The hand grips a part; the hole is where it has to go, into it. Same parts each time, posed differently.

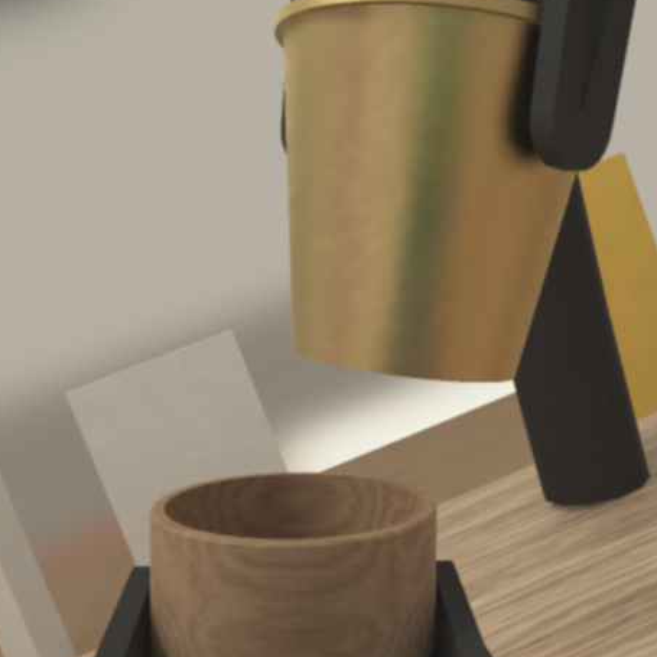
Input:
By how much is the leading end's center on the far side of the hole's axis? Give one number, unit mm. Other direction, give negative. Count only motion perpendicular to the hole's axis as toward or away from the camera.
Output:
11
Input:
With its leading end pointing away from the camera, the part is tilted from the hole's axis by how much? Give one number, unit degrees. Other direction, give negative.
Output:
3
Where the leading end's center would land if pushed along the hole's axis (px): [401, 485]
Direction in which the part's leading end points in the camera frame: [-0.12, 0.99, 0.11]
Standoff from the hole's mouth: 22 mm

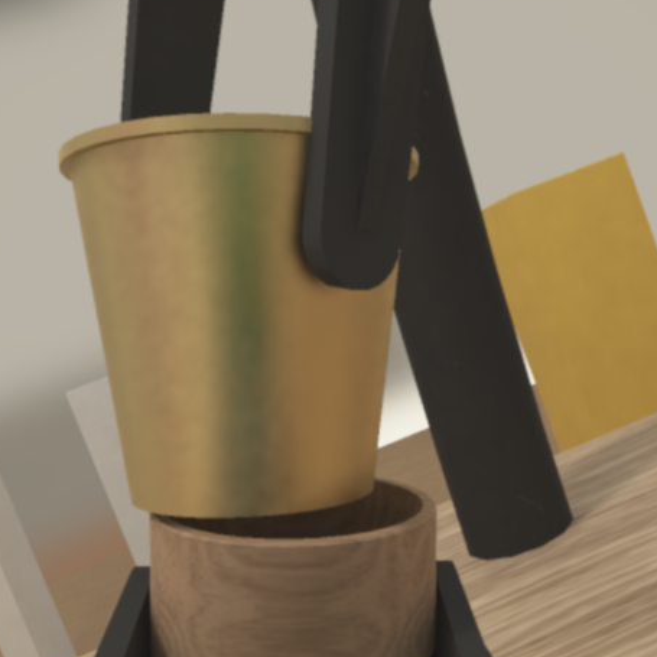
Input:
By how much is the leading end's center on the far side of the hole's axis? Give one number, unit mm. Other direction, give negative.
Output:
2
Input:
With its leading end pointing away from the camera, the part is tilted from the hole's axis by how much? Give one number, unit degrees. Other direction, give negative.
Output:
-3
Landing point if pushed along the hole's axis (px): [254, 499]
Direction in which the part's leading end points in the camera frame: [0.03, 1.00, 0.01]
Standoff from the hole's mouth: 1 mm

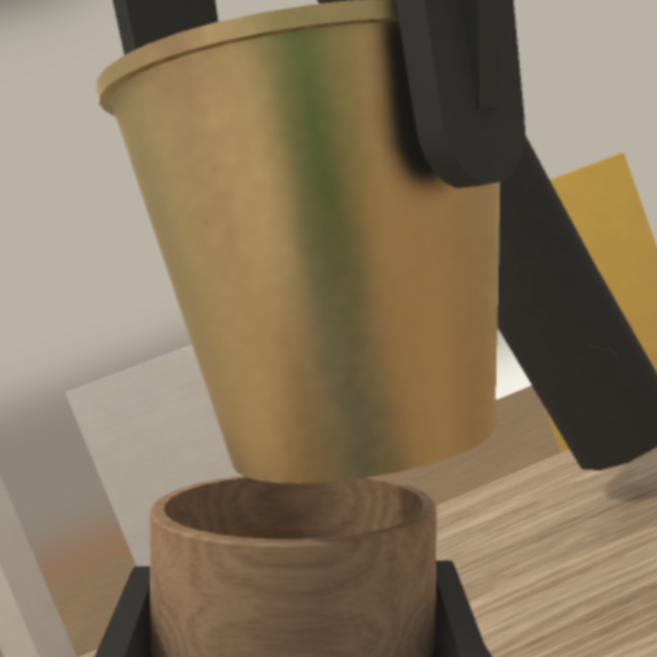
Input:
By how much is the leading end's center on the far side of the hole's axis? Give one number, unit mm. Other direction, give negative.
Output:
-11
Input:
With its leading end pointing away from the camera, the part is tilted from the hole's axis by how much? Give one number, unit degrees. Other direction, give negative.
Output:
4
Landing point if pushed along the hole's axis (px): [363, 519]
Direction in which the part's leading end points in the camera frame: [0.15, 0.98, 0.13]
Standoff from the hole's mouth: 12 mm

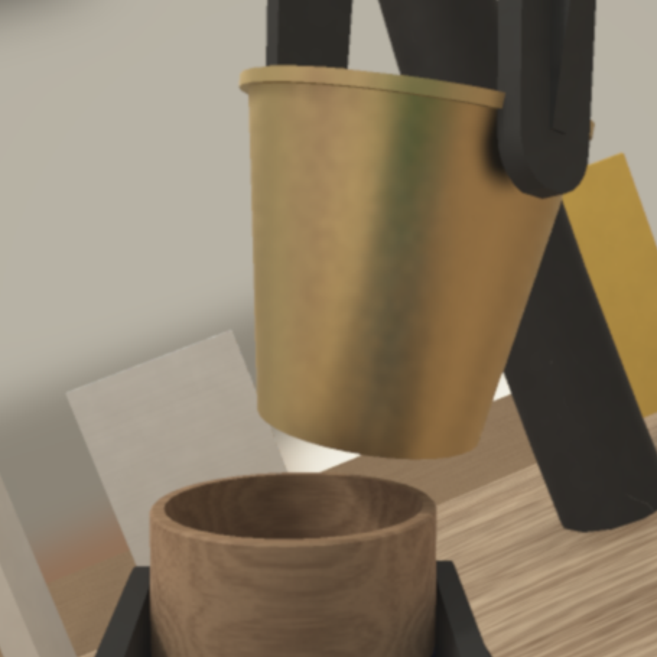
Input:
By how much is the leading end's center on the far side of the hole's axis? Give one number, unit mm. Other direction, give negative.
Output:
10
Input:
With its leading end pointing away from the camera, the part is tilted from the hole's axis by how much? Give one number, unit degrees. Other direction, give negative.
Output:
8
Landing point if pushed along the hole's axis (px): [368, 487]
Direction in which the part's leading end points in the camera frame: [-0.14, 0.97, 0.19]
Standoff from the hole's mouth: 12 mm

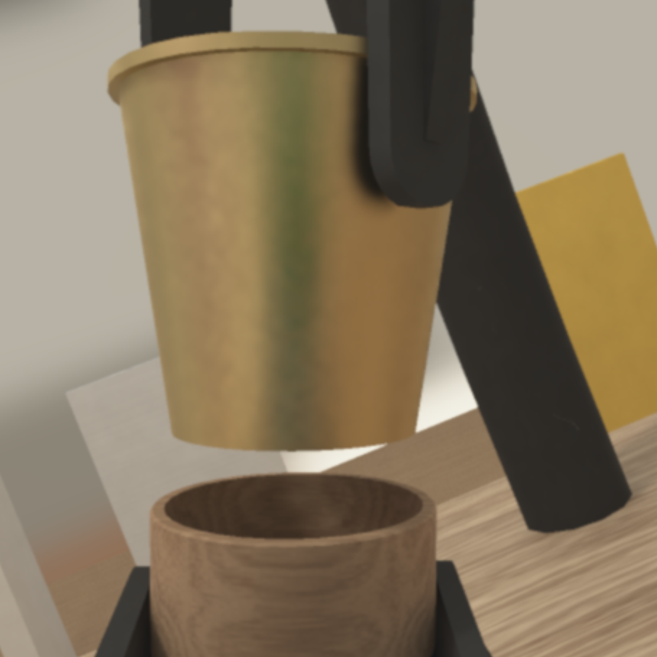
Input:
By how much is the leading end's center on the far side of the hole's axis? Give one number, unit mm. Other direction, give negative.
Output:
0
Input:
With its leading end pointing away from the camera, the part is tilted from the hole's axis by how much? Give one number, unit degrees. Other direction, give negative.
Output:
0
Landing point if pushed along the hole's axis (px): [295, 501]
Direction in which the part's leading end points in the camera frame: [-0.01, 1.00, 0.06]
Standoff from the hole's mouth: 12 mm

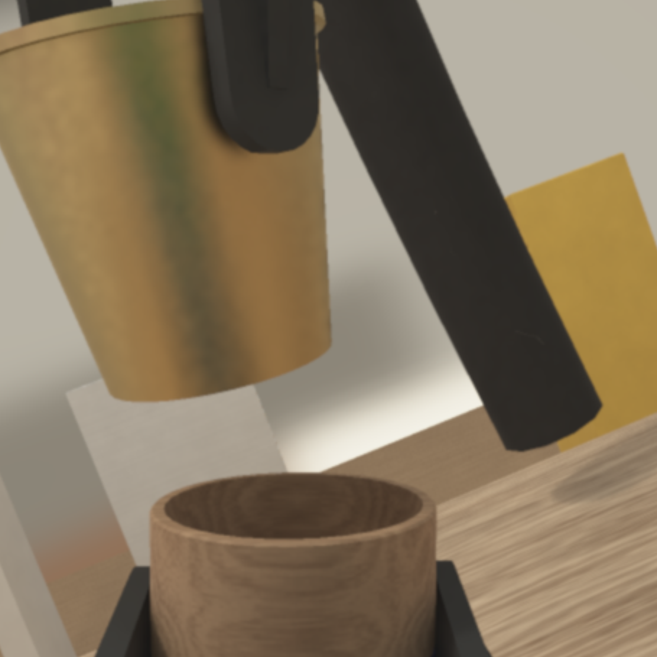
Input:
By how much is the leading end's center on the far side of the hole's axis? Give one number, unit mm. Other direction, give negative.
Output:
13
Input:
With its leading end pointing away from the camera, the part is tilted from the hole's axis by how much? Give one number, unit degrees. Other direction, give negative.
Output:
9
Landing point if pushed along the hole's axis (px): [223, 485]
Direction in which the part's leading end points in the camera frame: [0.18, 0.95, 0.24]
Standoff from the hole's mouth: 22 mm

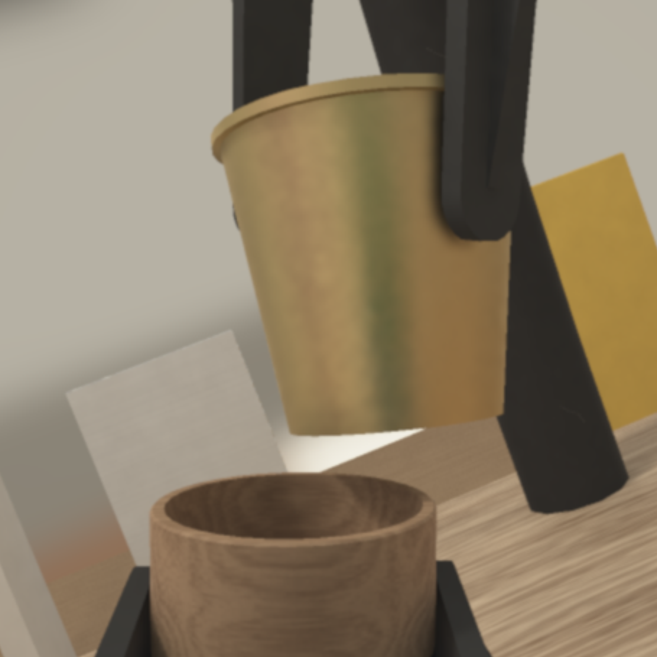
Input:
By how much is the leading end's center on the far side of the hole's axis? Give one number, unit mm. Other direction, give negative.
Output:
16
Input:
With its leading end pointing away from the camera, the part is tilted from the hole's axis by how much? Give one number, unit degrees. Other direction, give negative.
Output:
-4
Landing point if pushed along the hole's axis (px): [395, 479]
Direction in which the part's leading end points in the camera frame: [0.10, 0.99, -0.01]
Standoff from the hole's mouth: 11 mm

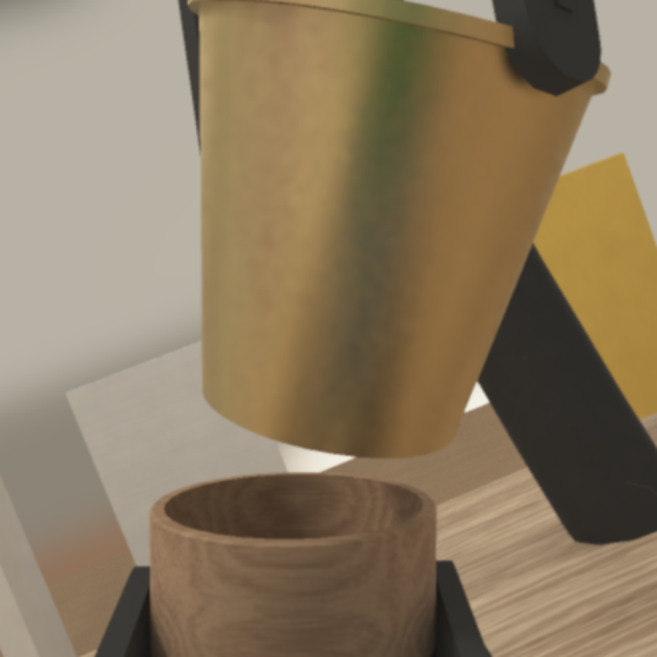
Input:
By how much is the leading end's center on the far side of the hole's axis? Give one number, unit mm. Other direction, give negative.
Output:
-7
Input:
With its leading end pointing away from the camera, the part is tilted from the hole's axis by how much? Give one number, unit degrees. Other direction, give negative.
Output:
12
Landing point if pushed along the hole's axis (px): [330, 512]
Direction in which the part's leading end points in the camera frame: [-0.19, 0.95, 0.25]
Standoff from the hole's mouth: 17 mm
